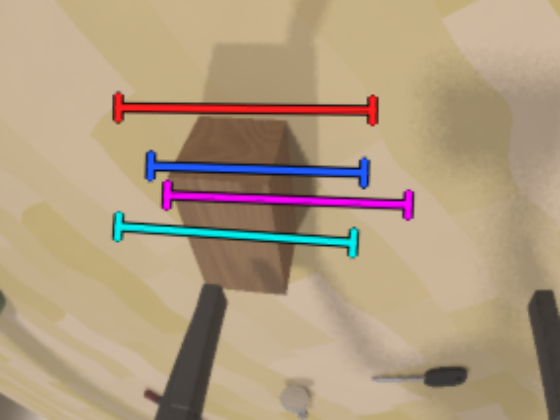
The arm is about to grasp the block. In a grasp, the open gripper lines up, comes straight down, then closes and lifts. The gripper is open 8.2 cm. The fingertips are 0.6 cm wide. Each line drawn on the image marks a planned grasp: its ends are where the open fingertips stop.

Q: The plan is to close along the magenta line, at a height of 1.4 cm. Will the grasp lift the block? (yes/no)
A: yes
